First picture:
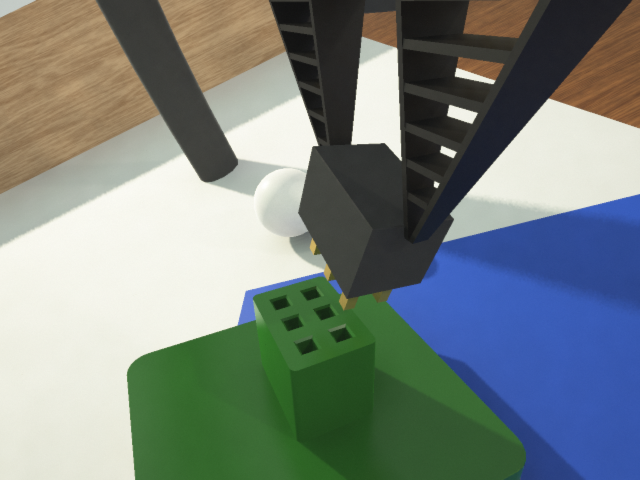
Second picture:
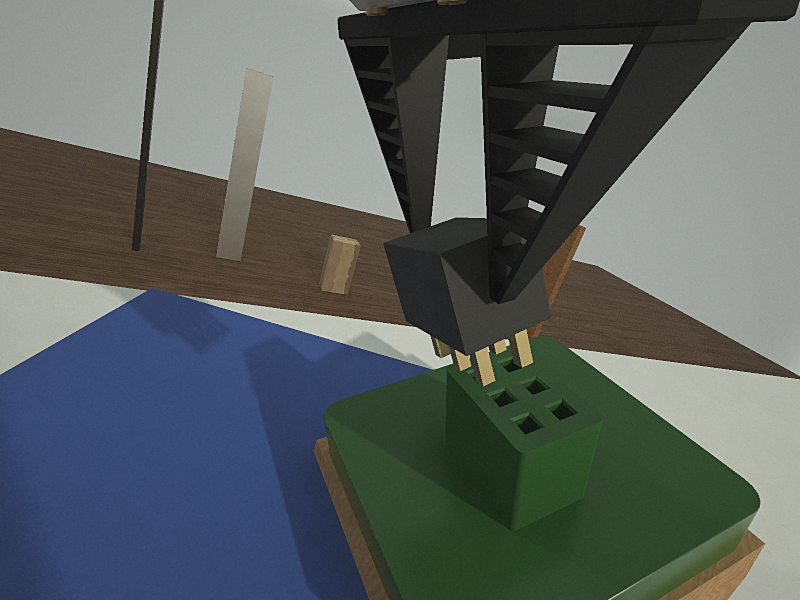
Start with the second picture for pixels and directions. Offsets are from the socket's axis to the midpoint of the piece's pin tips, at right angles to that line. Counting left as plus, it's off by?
11.8 mm
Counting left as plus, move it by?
-11.8 mm
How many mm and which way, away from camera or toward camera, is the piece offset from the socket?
6.2 mm toward the camera.
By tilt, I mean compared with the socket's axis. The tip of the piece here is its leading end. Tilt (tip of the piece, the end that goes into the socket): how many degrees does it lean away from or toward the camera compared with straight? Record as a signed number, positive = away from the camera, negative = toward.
-9°
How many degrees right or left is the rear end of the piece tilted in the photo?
16° left.
